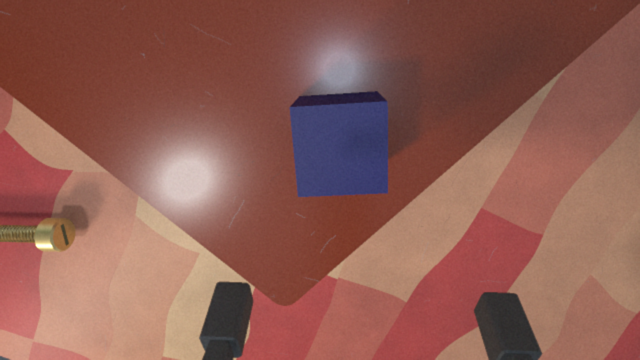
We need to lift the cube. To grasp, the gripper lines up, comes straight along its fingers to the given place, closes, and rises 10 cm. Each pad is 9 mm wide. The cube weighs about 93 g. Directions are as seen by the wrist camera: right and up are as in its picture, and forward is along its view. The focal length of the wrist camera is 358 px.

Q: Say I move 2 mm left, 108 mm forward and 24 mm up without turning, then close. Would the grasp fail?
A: Yes
